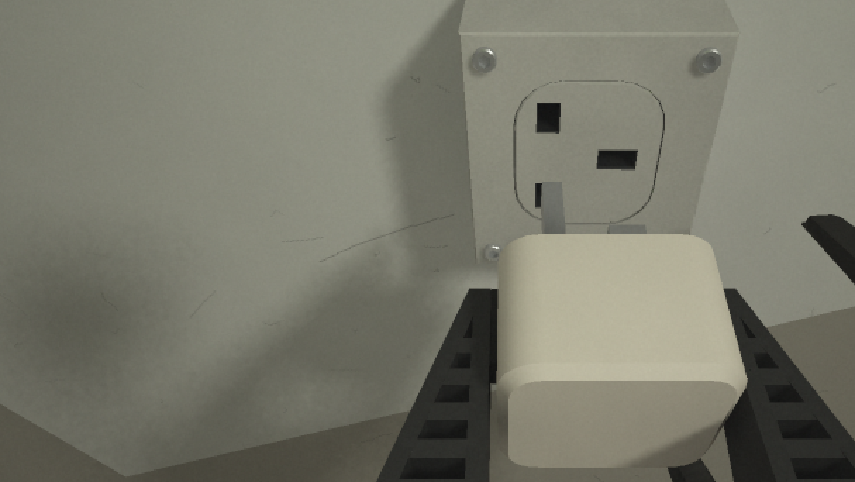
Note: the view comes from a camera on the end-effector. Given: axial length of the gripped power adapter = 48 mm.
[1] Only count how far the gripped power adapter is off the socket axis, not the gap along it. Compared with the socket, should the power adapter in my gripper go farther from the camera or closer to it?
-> It should go closer to the camera.

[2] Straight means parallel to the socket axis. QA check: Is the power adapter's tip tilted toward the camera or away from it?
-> The tip is tilted 6° toward the camera.

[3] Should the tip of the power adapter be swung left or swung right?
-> It should be swung right.

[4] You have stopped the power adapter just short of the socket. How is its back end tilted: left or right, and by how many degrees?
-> Right, 2°

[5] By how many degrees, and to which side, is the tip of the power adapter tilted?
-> 2° to the left
